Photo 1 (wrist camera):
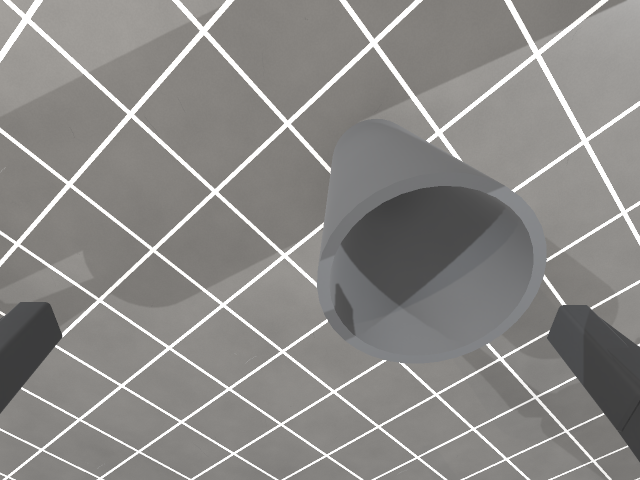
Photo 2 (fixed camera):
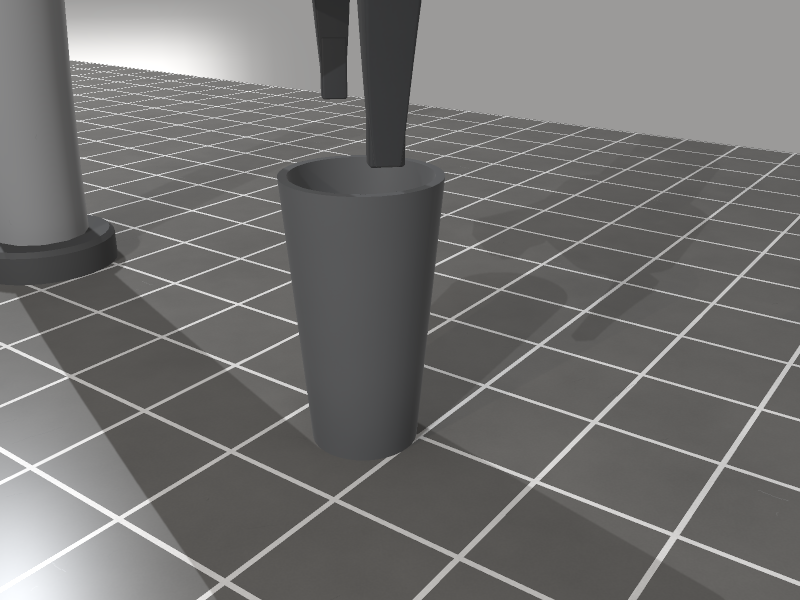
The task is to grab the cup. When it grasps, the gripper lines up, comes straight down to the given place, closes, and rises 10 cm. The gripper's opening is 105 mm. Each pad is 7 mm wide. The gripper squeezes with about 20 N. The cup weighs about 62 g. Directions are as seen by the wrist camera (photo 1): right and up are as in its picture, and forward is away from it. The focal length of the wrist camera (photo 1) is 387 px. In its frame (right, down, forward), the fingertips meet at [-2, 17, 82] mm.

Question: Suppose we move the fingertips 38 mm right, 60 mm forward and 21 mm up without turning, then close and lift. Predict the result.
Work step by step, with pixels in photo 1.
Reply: Open fingertips: [273, 229] and [558, 232]
Their height above the table: 77 mm
Way in: clear.
The fingers overlap it by 36 mm from their tips.
Width at the pads: 61 mm
Once gripped, the pads press on it head-on.
Weight: about 62 g
Center of mass: [392, 201], 3 mm horizontally from the middle of where it's gripped
The pads can hold that.
Answer: It's held firmly, and lifts cleanly.

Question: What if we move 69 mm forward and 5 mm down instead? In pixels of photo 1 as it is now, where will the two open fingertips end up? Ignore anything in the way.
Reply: [178, 296] and [447, 298]

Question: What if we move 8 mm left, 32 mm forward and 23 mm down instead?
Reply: [103, 375] and [459, 375]

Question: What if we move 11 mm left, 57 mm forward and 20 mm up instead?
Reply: [135, 231] and [427, 234]

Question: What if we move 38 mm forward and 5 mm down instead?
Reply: [142, 309] and [478, 311]

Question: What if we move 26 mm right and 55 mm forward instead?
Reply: [238, 287] and [532, 289]

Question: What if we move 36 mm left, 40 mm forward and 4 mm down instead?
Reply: [28, 306] and [363, 308]
